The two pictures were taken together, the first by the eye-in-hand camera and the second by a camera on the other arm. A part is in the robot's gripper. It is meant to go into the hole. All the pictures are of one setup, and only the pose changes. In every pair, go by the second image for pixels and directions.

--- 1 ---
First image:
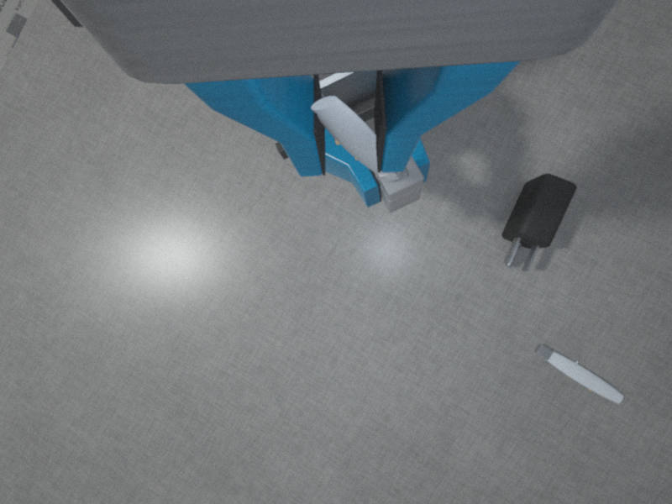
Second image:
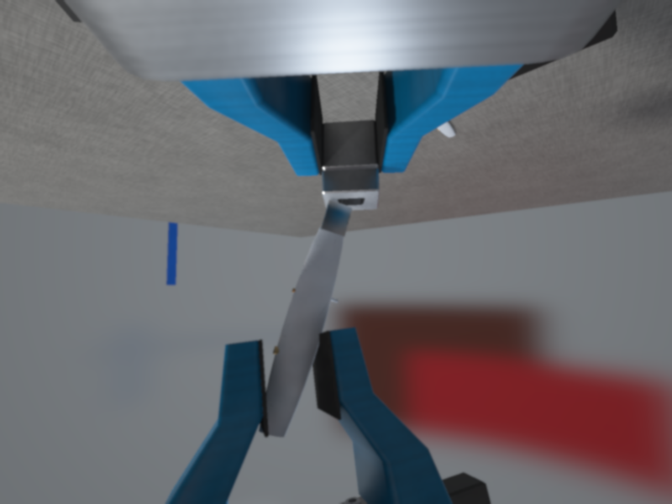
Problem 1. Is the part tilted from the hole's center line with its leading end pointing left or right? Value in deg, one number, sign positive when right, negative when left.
16.5
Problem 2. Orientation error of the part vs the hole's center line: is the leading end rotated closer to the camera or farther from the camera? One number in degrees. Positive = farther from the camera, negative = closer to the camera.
-3.2
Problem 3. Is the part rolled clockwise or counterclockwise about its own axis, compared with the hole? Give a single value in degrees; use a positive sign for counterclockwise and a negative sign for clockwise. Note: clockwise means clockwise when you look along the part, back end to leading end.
-18.9
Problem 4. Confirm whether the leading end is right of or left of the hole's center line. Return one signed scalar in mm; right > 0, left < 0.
-3.5
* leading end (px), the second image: x=339, y=205
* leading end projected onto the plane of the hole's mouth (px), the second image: x=339, y=202

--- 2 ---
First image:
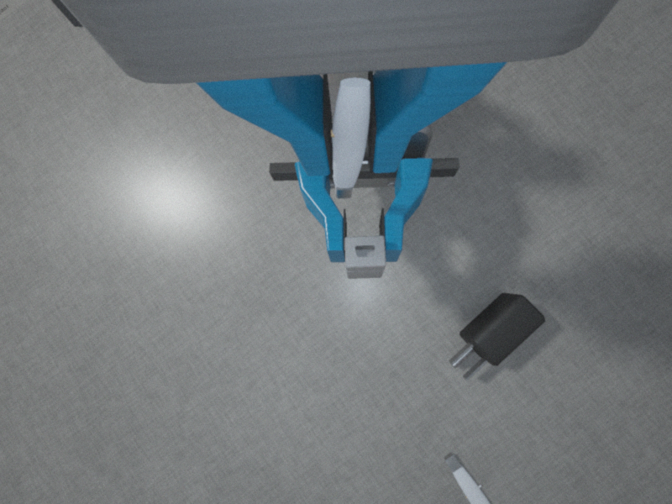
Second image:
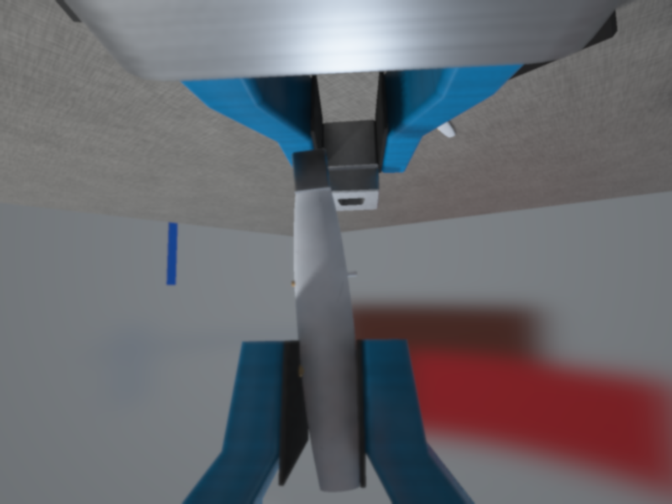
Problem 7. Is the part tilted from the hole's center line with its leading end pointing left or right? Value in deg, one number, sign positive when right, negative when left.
-5.2
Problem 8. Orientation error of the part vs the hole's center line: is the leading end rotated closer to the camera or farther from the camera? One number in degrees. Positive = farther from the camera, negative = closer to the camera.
-3.3
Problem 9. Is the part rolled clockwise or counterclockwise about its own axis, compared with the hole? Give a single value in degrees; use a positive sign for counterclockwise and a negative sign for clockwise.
0.0
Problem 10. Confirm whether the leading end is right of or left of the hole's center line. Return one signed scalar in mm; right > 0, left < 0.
-10.1
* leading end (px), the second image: x=310, y=155
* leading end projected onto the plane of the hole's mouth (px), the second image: x=310, y=153

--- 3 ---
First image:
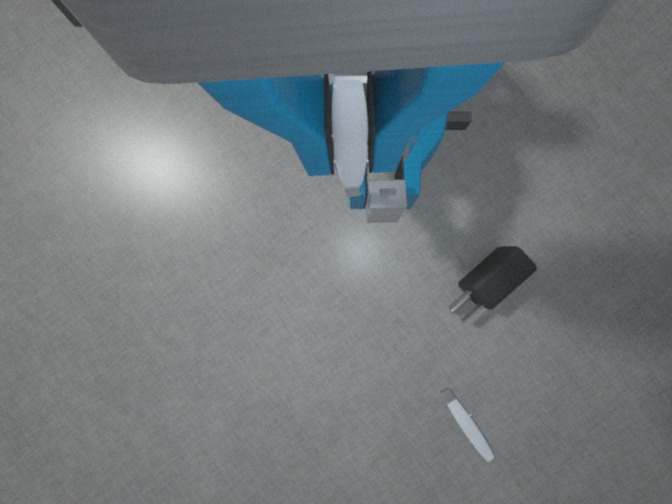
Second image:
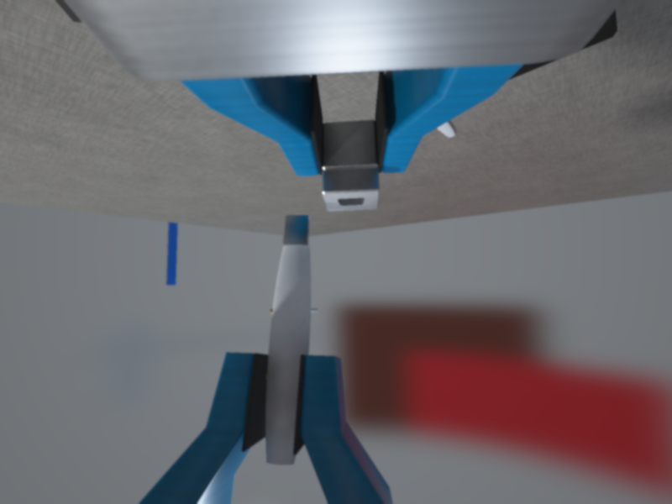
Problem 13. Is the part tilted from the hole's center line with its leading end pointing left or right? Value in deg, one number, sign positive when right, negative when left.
2.6
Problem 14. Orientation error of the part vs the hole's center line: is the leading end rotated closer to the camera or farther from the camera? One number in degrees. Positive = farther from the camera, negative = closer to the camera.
-0.3
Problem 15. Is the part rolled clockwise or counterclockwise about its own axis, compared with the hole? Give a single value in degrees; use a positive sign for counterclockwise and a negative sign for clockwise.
0.0
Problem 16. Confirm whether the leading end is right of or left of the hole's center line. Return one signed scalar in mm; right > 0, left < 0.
-15.5
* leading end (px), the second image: x=298, y=217
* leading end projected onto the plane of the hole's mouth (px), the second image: x=298, y=205

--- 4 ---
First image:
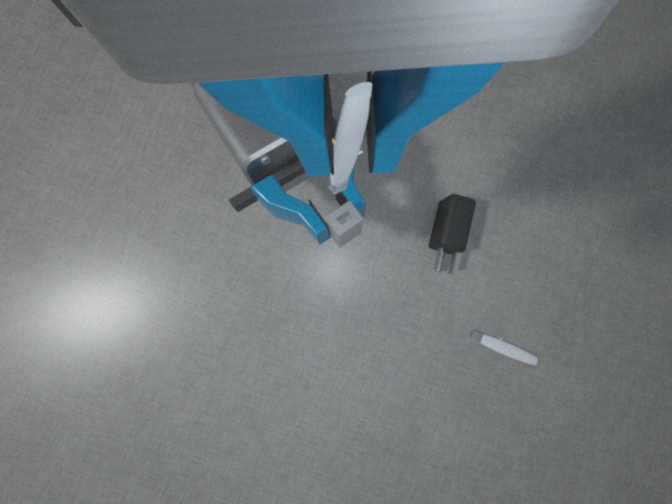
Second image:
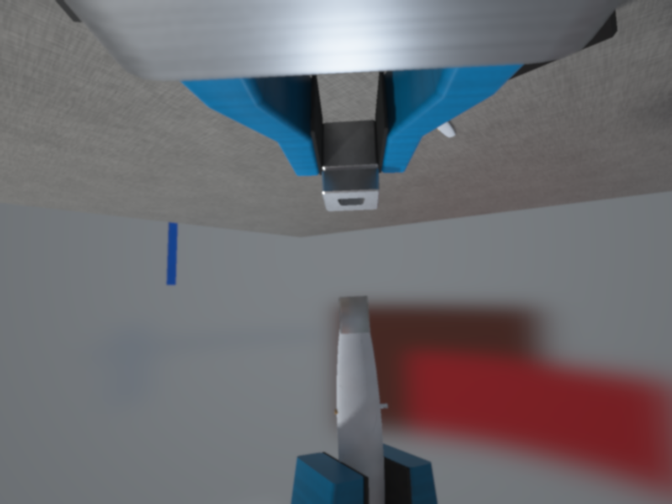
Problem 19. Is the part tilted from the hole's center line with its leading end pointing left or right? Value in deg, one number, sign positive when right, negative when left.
-1.6
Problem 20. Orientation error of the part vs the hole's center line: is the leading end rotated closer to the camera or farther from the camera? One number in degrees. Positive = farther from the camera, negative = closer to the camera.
-7.8
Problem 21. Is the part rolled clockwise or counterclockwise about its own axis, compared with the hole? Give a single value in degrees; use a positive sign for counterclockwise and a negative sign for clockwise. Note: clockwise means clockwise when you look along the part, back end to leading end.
-6.2
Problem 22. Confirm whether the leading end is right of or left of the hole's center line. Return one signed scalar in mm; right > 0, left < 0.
-0.3
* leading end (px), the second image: x=352, y=296
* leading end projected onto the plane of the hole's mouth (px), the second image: x=350, y=196
